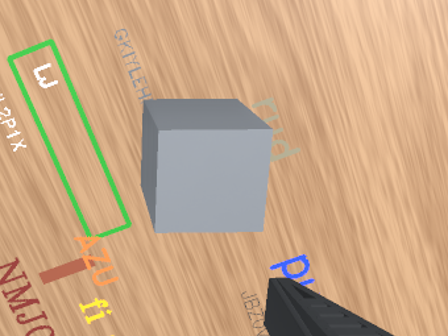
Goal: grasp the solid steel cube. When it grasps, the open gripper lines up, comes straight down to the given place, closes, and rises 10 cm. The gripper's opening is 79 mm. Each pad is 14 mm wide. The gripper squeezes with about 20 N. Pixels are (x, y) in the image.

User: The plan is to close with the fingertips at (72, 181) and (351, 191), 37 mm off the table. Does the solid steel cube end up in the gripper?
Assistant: No
